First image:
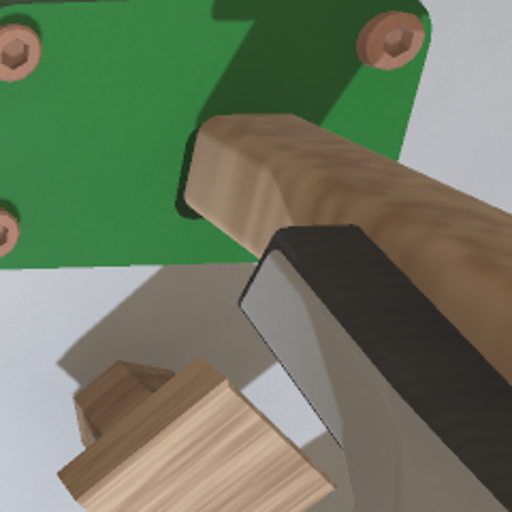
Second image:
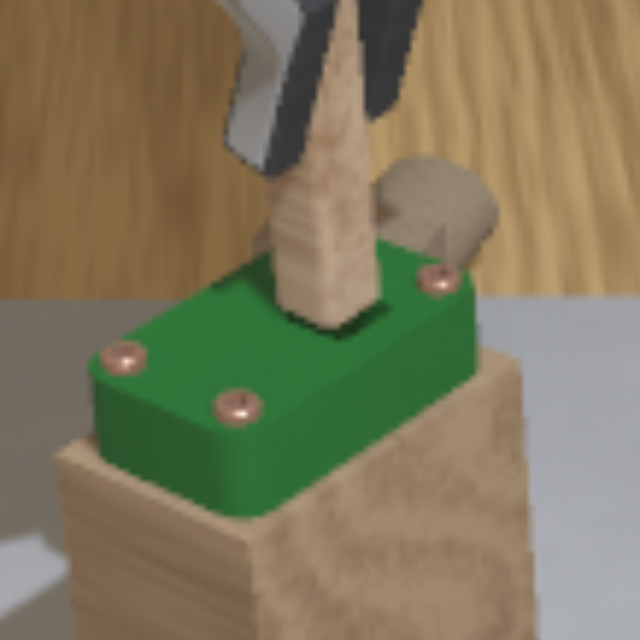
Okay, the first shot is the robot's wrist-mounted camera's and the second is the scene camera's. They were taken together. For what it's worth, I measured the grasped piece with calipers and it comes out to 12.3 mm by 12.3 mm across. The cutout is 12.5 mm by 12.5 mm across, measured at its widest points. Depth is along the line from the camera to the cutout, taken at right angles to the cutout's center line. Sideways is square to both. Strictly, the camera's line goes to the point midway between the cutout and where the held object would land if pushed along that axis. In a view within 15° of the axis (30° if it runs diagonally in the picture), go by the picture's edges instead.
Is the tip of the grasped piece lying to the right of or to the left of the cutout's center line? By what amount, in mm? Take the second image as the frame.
1 mm left
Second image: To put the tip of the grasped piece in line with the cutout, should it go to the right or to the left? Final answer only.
Right
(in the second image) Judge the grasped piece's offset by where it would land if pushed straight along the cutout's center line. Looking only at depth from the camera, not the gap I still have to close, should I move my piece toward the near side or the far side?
Toward the near side.
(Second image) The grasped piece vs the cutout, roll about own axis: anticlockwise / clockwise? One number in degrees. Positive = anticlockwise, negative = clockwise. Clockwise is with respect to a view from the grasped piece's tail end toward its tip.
0.0
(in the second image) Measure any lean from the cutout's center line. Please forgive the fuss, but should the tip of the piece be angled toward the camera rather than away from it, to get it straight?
Yes
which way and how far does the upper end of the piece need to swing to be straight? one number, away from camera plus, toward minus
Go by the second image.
+4.5°
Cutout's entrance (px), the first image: (230, 171)
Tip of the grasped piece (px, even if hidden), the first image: (239, 161)
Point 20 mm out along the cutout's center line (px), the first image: (343, 223)
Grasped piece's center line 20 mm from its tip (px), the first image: (342, 221)
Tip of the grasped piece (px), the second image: (328, 301)
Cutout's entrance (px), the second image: (337, 312)
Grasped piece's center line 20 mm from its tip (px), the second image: (318, 186)
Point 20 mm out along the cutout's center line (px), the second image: (327, 191)
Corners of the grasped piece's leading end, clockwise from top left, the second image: (277, 306), (325, 272), (379, 297), (332, 331)
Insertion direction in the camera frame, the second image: [0.09, 0.95, 0.29]
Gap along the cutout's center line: 1 mm
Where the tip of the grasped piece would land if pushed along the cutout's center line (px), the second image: (329, 309)
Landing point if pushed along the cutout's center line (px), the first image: (233, 158)
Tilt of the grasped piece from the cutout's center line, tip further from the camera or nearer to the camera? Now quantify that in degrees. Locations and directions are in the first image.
1.8° further
